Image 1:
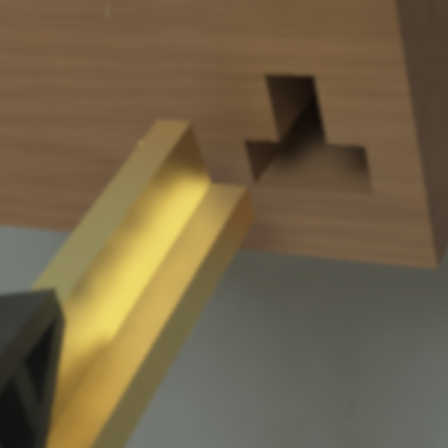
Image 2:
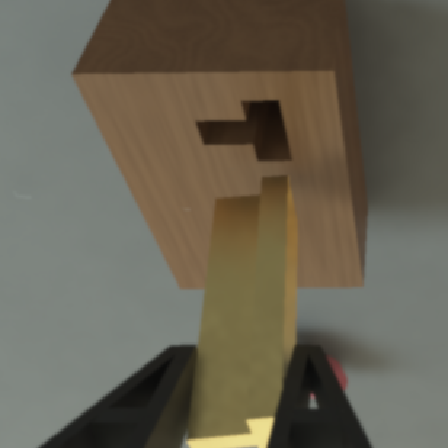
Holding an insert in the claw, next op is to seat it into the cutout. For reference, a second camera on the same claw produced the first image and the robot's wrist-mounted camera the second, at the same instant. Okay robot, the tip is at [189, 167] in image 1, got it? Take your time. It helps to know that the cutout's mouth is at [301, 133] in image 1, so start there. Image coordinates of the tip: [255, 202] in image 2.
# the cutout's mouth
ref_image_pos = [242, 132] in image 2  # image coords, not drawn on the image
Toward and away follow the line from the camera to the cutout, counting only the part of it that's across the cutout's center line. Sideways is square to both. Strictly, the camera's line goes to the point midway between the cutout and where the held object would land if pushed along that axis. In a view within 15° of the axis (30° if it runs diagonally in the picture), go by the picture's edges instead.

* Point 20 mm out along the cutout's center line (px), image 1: [234, 225]
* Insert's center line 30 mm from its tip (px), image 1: [70, 344]
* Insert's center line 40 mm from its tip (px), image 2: [242, 390]
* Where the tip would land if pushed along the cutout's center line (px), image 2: [261, 175]
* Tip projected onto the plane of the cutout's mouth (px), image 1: [214, 137]
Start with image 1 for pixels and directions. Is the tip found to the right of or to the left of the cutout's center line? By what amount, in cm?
Left, 0.85 cm
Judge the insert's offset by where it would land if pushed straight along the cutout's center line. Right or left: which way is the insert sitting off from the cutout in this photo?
left
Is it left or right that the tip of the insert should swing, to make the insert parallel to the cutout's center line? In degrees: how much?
Right, 5°
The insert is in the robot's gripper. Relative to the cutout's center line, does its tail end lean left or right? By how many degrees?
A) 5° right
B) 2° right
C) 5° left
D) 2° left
A
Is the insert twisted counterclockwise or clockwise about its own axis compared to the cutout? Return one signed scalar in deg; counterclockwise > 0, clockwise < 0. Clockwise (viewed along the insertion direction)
-1
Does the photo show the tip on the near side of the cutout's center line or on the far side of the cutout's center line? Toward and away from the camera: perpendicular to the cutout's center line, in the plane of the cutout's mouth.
Far side
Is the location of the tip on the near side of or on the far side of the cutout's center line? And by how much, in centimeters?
Far side, 0.98 cm
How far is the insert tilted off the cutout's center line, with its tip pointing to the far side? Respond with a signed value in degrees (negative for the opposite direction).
-4
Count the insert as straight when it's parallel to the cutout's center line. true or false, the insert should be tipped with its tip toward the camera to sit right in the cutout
false
